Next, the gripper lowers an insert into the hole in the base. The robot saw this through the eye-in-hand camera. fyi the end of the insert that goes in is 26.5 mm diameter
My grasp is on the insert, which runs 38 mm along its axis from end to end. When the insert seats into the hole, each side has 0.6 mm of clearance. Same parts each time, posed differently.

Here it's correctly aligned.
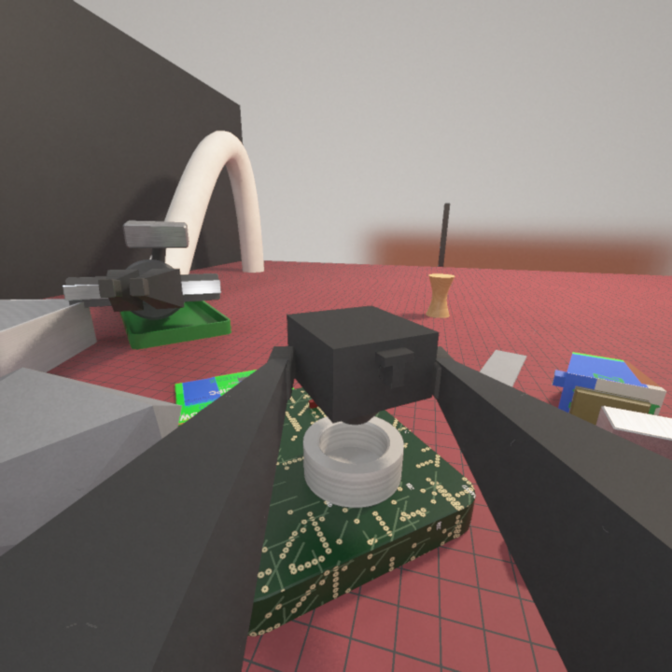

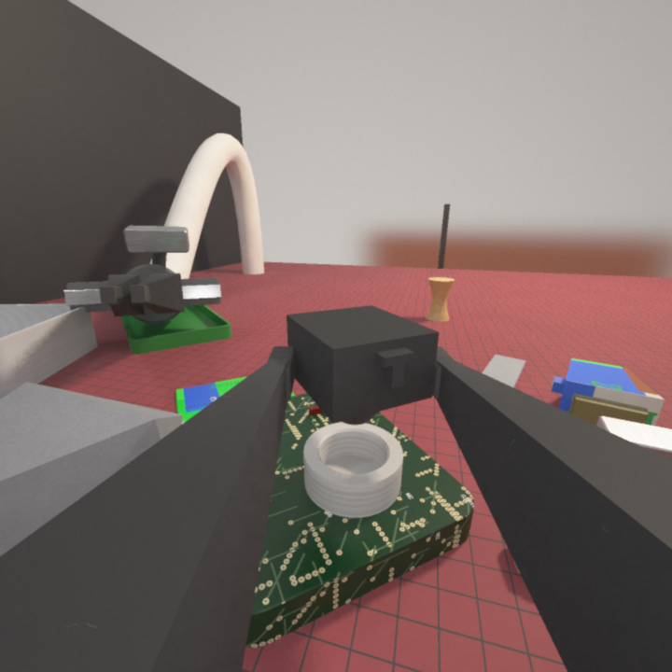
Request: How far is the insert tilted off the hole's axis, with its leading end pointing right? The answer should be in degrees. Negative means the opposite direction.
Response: 0

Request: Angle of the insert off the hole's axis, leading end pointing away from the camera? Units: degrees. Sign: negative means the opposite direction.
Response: 0

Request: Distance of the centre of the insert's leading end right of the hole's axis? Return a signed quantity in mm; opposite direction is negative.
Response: 0

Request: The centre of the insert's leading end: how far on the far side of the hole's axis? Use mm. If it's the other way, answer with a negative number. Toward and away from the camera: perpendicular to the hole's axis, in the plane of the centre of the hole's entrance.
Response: 0
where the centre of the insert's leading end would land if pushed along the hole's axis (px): (353, 448)

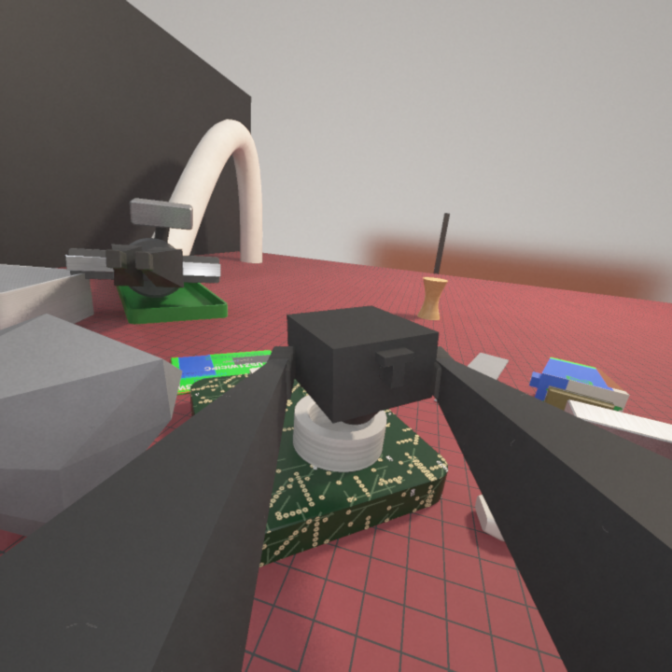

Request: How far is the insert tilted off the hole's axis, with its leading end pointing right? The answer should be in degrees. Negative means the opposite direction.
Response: 5

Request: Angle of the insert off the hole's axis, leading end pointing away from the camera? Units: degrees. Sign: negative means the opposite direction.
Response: 1

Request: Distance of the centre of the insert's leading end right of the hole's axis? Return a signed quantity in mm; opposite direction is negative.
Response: 6

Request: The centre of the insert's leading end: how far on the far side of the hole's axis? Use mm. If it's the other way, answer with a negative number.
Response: -13
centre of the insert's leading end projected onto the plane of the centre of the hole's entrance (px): (351, 430)

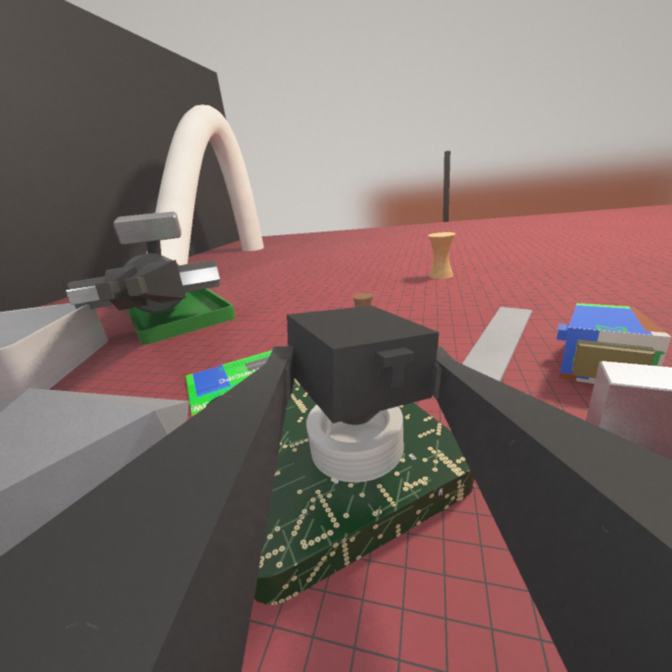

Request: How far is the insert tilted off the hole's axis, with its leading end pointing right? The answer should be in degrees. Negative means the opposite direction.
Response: -7

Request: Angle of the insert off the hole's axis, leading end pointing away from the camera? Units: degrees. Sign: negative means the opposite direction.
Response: -5

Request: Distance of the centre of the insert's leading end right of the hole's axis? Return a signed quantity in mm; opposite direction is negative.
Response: 0

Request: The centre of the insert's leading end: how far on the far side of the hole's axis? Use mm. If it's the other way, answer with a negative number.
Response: -6
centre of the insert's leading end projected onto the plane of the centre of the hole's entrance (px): (355, 427)

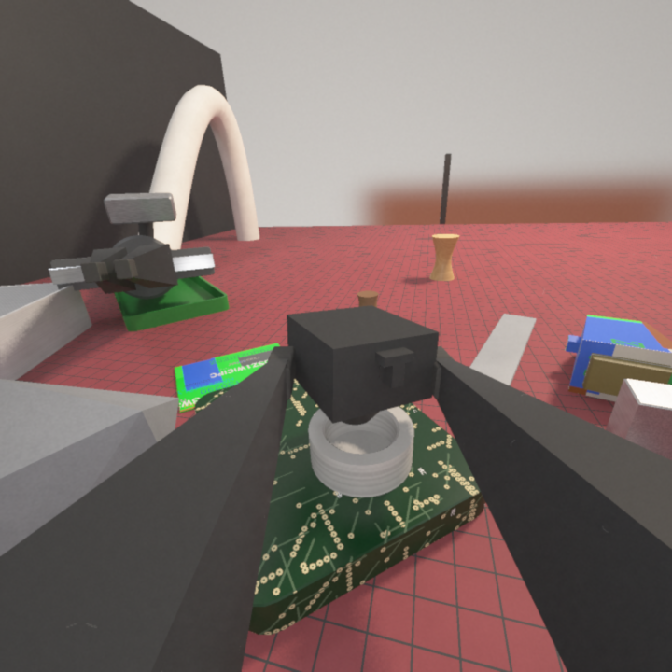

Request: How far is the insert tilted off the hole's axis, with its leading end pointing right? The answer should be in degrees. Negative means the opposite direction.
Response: -3

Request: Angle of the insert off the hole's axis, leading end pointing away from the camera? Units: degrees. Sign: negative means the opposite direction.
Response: -6

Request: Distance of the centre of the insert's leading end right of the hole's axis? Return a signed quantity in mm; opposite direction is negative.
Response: -3

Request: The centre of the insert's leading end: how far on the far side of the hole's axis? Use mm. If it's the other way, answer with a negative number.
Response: 4
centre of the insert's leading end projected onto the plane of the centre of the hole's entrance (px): (354, 418)

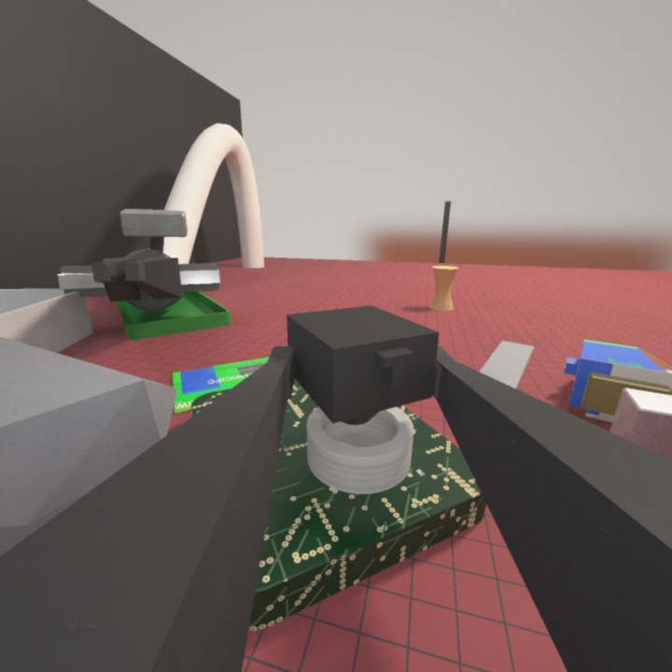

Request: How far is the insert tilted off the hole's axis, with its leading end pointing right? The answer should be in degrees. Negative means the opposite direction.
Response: 0

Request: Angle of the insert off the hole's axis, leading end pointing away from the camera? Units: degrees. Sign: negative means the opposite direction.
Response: 0

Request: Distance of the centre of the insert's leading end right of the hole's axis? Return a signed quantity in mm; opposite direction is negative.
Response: -2

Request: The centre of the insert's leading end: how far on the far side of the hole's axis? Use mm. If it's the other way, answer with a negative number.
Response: 5
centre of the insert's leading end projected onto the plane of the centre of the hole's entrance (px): (353, 415)

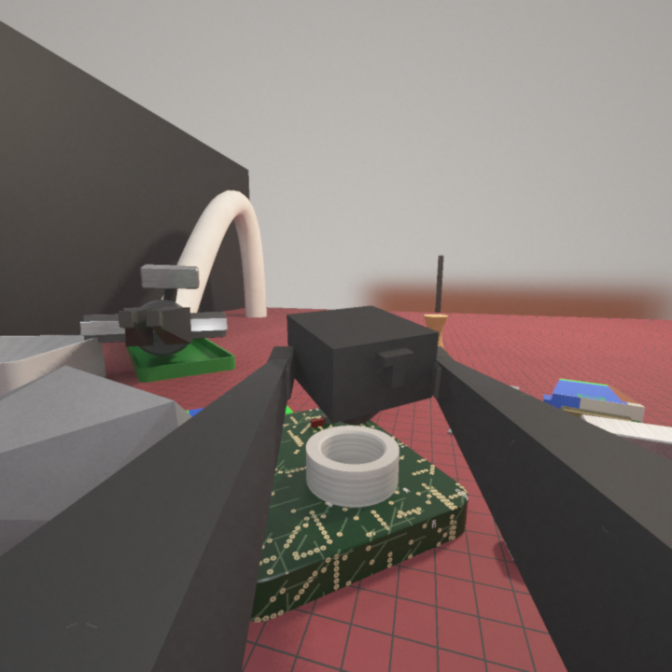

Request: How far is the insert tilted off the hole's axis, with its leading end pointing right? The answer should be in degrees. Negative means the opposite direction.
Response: -1

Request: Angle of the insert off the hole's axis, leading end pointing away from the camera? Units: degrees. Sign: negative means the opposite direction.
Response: 8

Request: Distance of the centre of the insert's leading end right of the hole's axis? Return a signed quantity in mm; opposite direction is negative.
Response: 0

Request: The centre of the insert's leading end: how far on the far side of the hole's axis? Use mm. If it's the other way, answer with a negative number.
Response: -11
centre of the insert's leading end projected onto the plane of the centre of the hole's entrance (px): (353, 458)

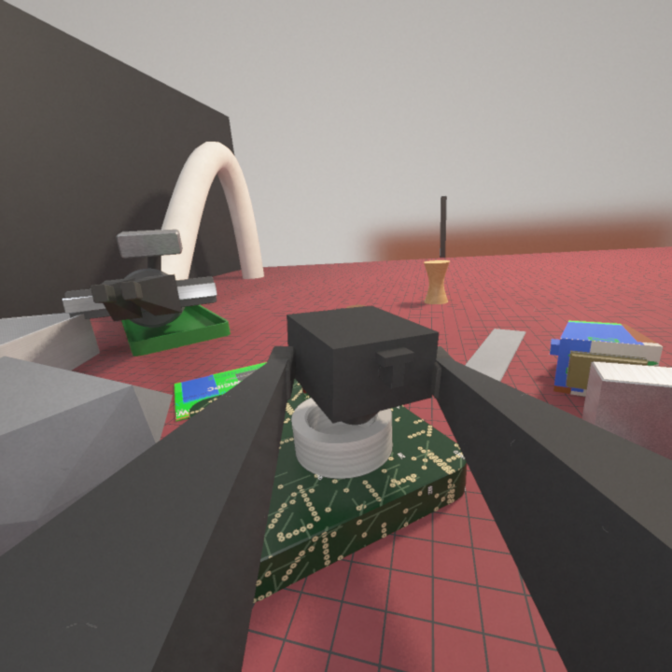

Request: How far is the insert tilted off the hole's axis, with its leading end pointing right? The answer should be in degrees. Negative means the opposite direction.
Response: -5

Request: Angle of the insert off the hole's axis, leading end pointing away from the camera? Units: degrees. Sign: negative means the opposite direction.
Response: 1

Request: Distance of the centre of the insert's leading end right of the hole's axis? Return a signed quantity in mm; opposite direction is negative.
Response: 5

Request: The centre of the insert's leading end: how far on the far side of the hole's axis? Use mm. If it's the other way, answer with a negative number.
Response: -3
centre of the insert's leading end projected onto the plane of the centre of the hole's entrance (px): (354, 416)
